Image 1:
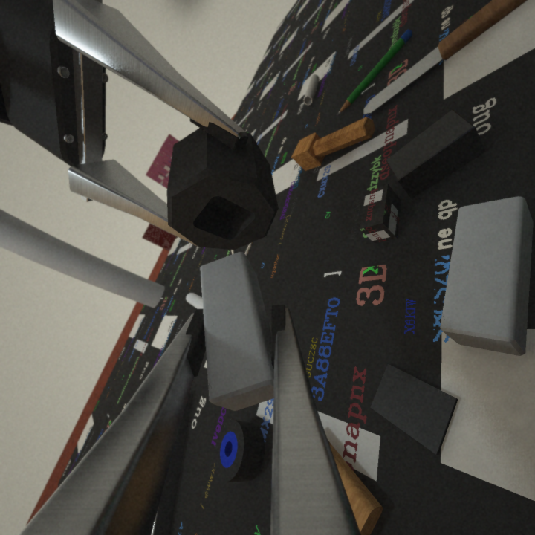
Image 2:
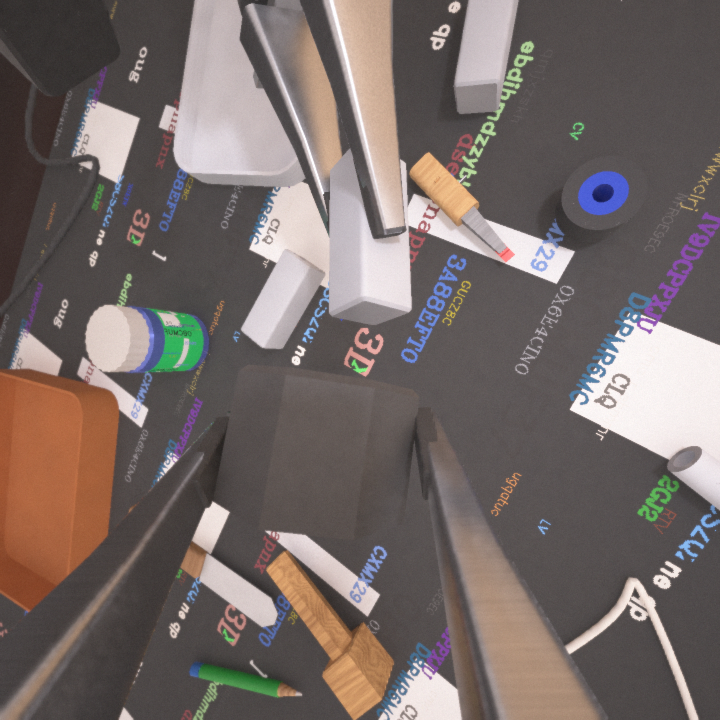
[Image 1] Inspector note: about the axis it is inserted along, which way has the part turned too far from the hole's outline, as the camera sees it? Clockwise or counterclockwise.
clockwise
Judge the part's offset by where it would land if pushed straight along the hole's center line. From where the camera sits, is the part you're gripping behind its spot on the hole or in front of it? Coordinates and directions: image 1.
Behind
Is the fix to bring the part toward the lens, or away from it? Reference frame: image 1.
Toward the lens, 9.7 mm.
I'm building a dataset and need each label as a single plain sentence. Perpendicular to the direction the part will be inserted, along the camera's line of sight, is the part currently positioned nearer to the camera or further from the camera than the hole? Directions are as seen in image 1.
It is positioned further from the camera.
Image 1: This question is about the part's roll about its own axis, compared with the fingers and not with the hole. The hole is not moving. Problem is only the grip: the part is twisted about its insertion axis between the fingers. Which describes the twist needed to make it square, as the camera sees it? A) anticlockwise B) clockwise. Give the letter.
B
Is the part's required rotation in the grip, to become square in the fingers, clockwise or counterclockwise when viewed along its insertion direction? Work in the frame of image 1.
Clockwise
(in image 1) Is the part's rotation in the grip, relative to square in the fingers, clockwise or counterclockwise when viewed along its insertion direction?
Counterclockwise
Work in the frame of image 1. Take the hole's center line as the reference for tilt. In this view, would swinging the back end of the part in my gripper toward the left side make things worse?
No
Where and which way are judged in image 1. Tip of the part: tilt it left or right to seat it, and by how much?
Right by 5°
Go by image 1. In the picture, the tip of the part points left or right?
left
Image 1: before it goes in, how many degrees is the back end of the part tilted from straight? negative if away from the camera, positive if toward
+8°
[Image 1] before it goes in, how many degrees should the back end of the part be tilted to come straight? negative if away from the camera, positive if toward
-8°
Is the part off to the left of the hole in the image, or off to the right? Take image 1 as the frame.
It's off to the right.
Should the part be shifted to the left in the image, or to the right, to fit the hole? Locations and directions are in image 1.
It should be shifted to the left.
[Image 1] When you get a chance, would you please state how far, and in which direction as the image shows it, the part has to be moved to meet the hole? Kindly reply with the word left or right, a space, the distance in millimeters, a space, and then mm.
left 1.7 mm
